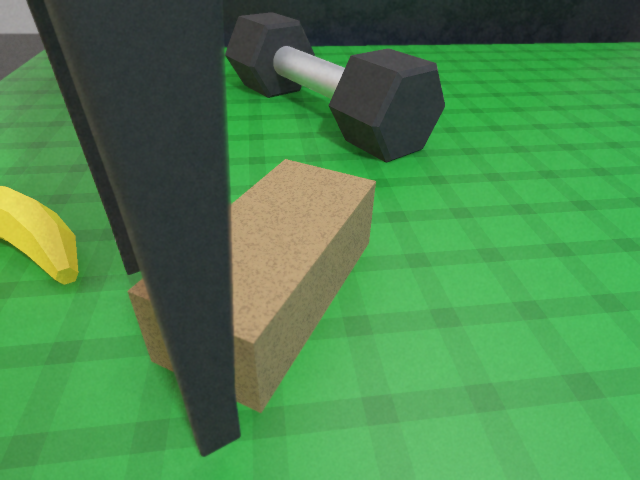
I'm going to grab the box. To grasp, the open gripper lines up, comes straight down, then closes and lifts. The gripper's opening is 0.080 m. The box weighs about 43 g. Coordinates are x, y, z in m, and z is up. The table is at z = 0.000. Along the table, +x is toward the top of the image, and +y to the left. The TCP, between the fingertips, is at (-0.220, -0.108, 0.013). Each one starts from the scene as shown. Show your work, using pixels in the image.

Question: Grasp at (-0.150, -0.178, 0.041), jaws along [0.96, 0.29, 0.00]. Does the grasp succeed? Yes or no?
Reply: Open fingertips: (333, 134) and (400, 221)
Their height above the table: 0.041 m
Way in: clear.
Between the pads: nothing. They close 0.006 m short of it.
Answer: No

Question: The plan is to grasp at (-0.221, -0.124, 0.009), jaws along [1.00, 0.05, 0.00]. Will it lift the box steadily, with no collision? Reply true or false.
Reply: Open fingertips: (232, 271) and (199, 459)
Their height above the table: 0.009 m
Way in: a finger hits the box at (241, 211).
Answer: false

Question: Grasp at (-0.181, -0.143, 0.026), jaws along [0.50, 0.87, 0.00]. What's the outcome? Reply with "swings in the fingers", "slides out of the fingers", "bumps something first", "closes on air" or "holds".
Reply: Open fingertips: (203, 210) and (369, 273)
Their height above the table: 0.026 m
Way in: clear.
The fingers overlap it by 0.009 m from their tips.
Width at the pads: 0.046 m
Once gripped, the pads press on it about 5° from head-on.
Weight: about 43 g
Center of mass: (275, 261), 0.004 m horizontally from the middle of where it's gripped
The pads can hold that.
Answer: holds

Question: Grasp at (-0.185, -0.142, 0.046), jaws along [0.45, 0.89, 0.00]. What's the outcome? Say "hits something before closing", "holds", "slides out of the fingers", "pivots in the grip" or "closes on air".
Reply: Open fingertips: (188, 178) and (374, 235)
Their height above the table: 0.046 m
Way in: clear.
Between the pads: nothing. They close 0.010 m short of it.
Answer: closes on air

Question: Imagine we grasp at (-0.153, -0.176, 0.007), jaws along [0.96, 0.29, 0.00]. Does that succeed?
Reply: Open fingertips: (327, 194) and (385, 292)
Their height above the table: 0.007 m
Way in: clear.
The fingers overlap it by 0.028 m from their tips.
They meet a corner or a slope.
That's too steep for friction to hold.
Answer: No

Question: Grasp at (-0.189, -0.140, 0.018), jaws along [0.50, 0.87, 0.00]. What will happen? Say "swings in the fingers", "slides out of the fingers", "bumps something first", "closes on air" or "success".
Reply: Open fingertips: (195, 237) and (360, 306)
Their height above the table: 0.018 m
Way in: clear.
The fingers overlap it by 0.018 m from their tips.
Width at the pads: 0.046 m
Once gripped, the pads press on it about 5° from head-on.
Weight: about 43 g
Center of mass: (275, 261), 0.005 m horizontally from the middle of where it's gripped
The pads can hold that.
Answer: success
